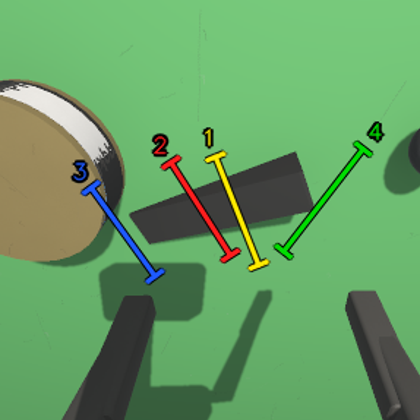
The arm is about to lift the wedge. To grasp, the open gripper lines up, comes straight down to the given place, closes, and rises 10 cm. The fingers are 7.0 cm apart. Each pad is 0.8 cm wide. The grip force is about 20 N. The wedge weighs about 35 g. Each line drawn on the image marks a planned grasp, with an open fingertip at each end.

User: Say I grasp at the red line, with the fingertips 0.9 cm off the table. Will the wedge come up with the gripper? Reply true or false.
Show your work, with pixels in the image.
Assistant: Open fingertips: [171, 162] and [230, 255]
Way in: clear.
The fingers overlap it by 0.6 cm from their tips.
Width at the pads: 2.3 cm
Once gripped, the pads press on it head-on.
Weight: about 35 g
Center of mass: [238, 199], 2.3 cm horizontally from the middle of where it's gripped
The pads can hold that.
Answer: true
